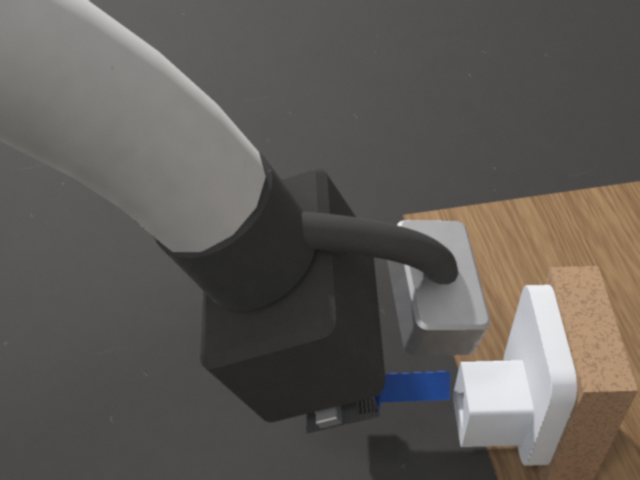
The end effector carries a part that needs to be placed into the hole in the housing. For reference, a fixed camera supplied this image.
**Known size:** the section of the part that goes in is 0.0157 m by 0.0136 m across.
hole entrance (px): (460, 404)
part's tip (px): (448, 380)
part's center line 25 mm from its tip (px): (397, 383)
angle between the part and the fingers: 66°
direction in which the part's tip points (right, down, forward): [1.00, -0.04, 0.02]
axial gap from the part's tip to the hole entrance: 0.37 cm
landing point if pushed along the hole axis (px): (456, 380)

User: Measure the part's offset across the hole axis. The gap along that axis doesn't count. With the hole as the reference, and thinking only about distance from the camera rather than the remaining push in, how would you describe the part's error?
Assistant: Further from the camera than the target

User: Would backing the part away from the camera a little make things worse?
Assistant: Yes

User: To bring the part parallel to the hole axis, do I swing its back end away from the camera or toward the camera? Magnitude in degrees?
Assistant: toward, 1°
